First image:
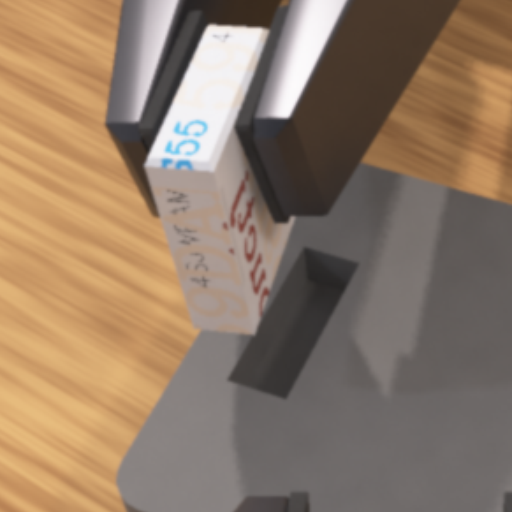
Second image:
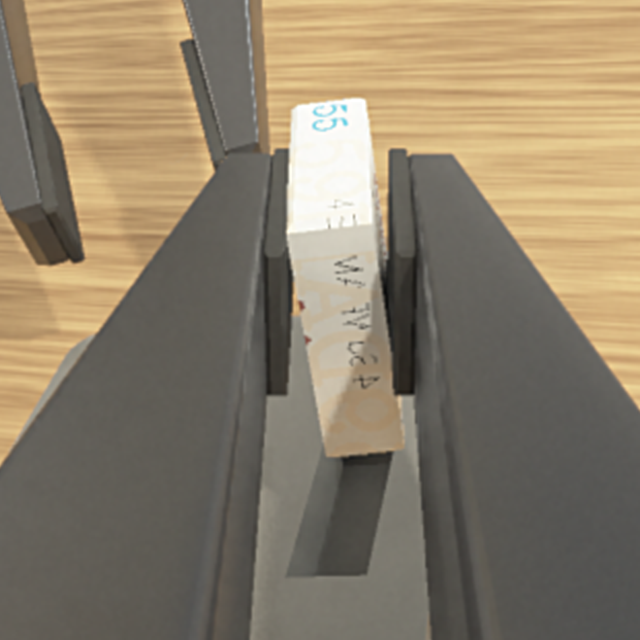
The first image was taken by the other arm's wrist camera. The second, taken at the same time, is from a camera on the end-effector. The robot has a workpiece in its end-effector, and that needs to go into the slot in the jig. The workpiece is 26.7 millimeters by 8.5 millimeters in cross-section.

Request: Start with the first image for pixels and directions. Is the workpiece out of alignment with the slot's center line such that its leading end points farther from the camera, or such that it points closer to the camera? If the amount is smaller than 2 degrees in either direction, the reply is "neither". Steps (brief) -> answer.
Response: Leading end at (250, 264)
30 mm back along its center line: (210, 92)
If it were straight, that would be at (224, 101)
The difference has a component of 11.3 px farther from the camera
At about 5.61 px/mm, that's 11.3 / 5.61 = 2.0 mm
Its back end leans asin(2.0 / 30) = 4° that way, so its leading end points closer to the camera
Answer: closer

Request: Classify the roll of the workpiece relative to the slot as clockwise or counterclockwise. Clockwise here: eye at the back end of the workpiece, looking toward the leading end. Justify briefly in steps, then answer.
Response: Across its leading end, its midline runs from (227, 262) to (274, 266)
Matched to the slot, that would run from (228, 259) to (273, 269)
So it's rolled about 11° counterclockwise
Answer: counterclockwise
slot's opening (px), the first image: (295, 320)
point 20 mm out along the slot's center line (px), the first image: (283, 228)
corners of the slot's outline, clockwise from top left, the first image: (303, 246), (359, 263), (286, 399), (226, 380)
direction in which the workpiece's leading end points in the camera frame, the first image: [0.07, 0.60, 0.80]
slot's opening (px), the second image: (347, 490)
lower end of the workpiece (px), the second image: (363, 379)
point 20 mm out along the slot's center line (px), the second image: (311, 354)
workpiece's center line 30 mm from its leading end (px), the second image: (328, 158)
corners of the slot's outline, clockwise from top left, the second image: (330, 418), (401, 414), (366, 575), (285, 577)
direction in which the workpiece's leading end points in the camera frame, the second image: [0.13, 0.89, 0.44]
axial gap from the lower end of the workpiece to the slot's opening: 13.9 mm
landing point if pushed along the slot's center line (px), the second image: (386, 472)
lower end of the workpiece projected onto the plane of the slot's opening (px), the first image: (260, 325)
